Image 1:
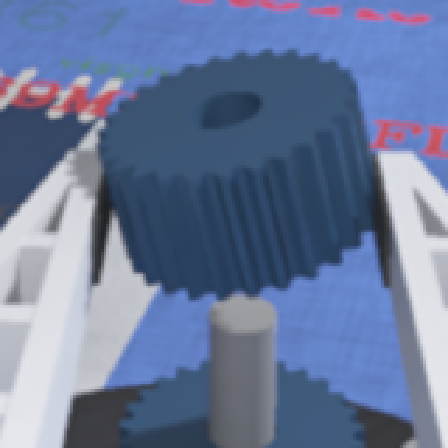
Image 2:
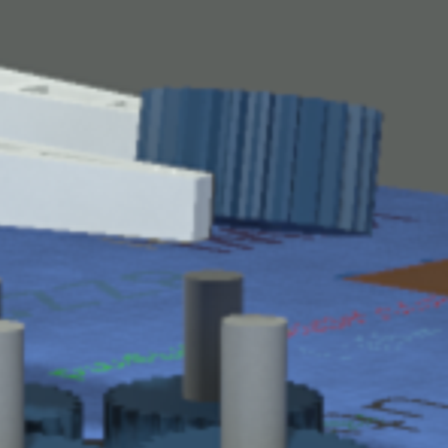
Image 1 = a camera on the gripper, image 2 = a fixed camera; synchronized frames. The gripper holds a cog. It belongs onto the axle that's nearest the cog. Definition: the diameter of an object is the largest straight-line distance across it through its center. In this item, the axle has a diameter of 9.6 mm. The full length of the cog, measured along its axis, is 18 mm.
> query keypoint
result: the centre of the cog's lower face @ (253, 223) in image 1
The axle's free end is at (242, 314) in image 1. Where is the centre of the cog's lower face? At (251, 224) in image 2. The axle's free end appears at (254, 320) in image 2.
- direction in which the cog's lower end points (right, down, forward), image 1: [0.21, 0.91, 0.36]
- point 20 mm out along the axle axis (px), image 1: (243, 187)
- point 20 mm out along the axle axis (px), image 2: (255, 184)
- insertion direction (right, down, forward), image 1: [-0.01, 0.94, 0.34]
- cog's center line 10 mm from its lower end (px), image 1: (237, 160)
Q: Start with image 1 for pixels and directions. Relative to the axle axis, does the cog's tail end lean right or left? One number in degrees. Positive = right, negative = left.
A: -13
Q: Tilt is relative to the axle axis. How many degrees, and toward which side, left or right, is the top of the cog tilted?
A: 13 degrees, left
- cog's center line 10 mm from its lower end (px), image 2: (257, 155)
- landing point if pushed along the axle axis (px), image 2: (250, 322)
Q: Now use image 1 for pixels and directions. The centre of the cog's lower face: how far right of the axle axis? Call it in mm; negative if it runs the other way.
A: 1.4
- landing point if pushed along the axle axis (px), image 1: (252, 313)
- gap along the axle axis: 14.4 mm
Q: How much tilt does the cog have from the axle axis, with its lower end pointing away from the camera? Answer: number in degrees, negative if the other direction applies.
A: 1
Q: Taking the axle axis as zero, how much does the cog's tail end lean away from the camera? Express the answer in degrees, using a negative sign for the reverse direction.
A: -1
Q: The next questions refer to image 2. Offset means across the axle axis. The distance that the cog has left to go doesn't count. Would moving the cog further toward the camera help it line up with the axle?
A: No
